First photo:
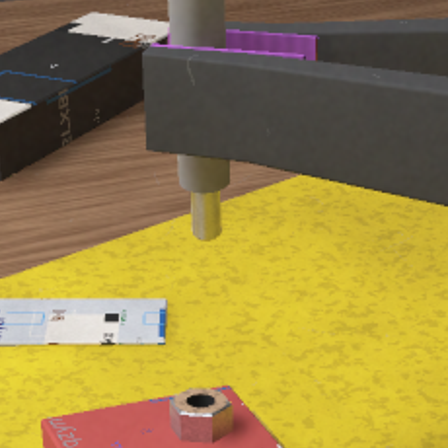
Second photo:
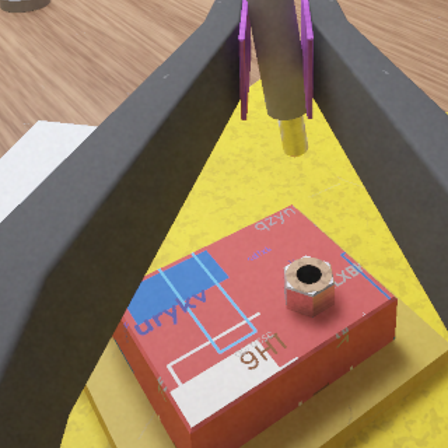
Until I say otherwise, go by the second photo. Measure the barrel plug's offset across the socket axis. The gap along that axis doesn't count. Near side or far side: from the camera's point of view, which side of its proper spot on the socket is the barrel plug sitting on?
Near side
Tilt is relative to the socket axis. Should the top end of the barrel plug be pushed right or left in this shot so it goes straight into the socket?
Right.
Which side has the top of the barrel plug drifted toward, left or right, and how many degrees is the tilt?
Left, 8°
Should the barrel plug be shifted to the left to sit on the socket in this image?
No
